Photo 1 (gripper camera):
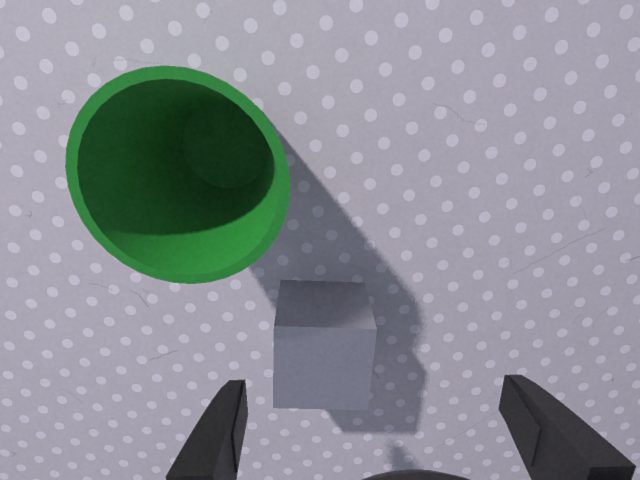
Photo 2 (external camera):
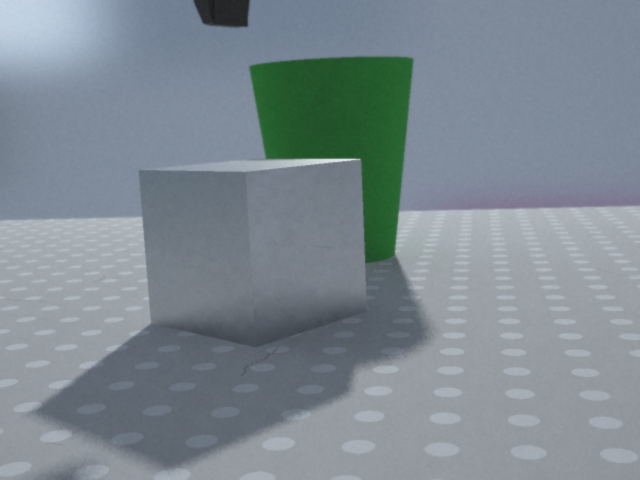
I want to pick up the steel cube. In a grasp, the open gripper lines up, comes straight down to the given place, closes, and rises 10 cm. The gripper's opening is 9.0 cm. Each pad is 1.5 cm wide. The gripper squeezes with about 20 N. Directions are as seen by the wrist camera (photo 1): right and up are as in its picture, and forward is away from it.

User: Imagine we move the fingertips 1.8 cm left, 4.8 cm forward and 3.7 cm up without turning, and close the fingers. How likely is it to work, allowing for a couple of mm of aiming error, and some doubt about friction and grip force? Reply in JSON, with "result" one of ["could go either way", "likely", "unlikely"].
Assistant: {"result": "unlikely"}

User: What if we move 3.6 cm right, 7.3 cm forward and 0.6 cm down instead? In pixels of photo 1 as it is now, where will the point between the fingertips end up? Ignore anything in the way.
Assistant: (425, 354)

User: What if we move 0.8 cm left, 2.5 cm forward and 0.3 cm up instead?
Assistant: (347, 366)

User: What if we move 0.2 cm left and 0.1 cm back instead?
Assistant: (368, 395)
